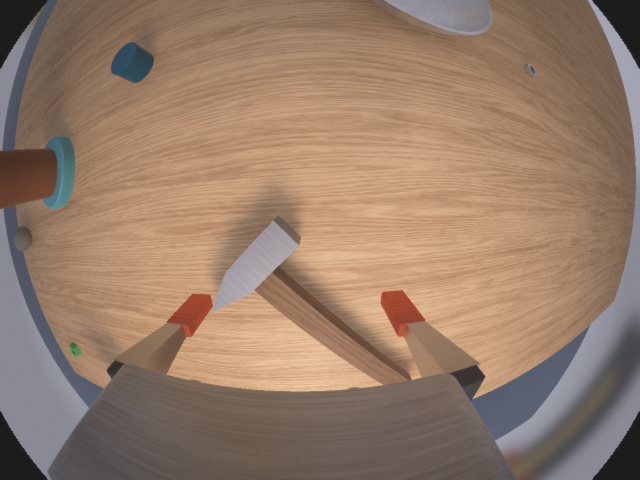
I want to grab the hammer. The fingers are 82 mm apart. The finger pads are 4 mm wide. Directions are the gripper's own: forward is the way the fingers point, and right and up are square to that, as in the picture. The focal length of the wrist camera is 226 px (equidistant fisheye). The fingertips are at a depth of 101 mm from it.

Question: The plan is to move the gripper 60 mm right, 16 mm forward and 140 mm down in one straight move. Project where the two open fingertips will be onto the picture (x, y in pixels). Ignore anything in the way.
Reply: (330, 422) and (418, 408)

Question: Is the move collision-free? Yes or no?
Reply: Yes
